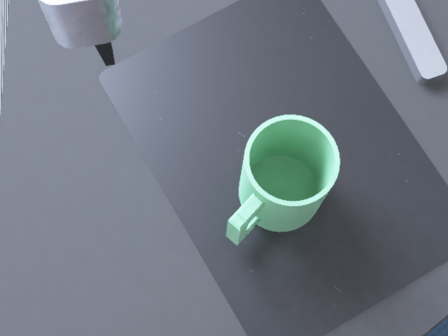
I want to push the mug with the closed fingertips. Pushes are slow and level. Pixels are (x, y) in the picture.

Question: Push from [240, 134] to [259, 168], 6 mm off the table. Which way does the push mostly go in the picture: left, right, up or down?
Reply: down

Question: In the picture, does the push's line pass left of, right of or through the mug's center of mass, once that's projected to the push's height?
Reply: Through it

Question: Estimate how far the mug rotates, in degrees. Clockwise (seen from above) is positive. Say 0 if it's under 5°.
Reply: 0
